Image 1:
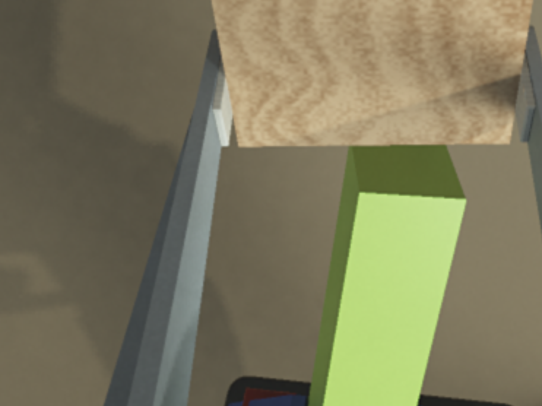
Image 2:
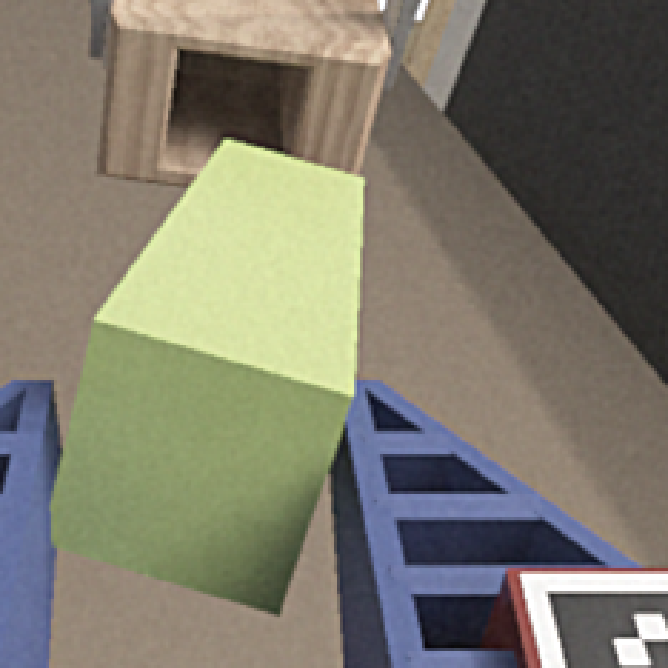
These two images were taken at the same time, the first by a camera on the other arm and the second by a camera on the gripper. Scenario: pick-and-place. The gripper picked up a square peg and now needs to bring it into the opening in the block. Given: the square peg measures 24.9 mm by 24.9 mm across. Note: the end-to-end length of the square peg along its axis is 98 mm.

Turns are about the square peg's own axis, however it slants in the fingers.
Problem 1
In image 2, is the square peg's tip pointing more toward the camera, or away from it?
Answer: away
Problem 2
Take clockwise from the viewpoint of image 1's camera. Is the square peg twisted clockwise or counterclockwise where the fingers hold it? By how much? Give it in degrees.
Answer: 14.4° counterclockwise
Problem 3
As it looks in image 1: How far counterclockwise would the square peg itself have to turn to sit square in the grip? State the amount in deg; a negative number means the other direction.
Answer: -14.4
